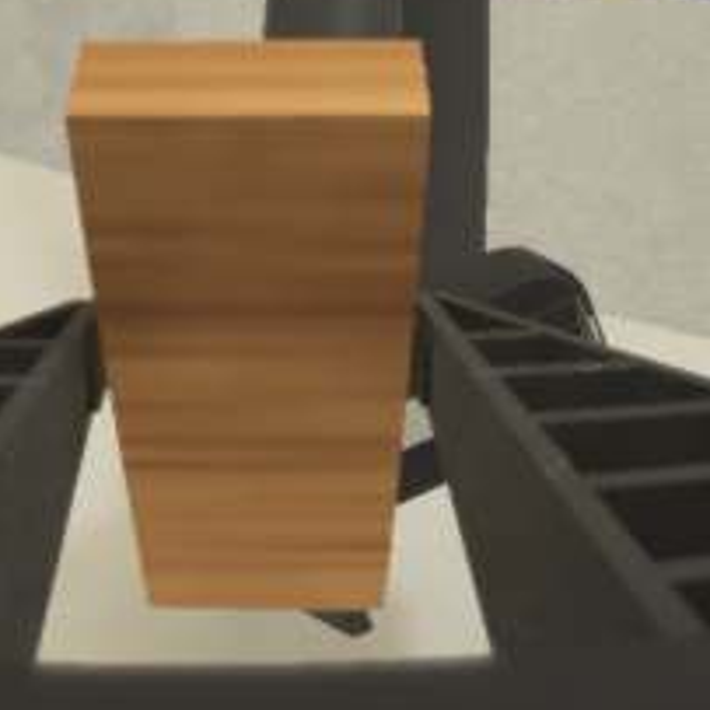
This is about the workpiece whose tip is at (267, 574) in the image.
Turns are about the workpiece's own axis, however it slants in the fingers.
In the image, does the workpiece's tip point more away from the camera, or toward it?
Away
